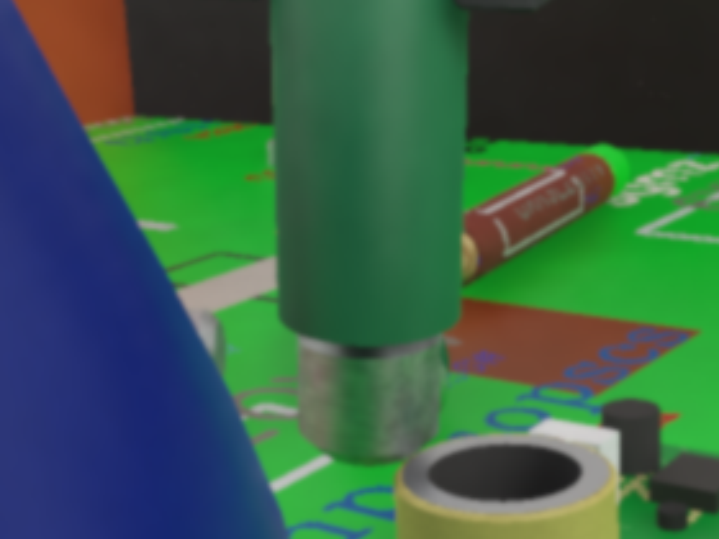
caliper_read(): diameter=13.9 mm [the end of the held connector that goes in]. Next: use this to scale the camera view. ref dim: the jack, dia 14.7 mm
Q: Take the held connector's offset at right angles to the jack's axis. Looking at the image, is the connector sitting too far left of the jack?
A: Yes
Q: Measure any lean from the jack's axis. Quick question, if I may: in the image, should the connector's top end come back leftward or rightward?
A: It should come back 3° leftward.
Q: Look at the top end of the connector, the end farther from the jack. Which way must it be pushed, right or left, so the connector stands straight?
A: Left
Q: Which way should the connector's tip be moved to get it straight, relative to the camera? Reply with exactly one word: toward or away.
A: toward
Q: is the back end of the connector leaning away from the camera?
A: no
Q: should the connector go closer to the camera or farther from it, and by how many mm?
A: closer to the camera, 6.3 mm
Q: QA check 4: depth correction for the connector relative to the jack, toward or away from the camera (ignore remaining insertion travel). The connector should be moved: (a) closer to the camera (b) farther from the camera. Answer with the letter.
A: a
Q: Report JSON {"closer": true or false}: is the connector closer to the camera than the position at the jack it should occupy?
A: {"closer": false}
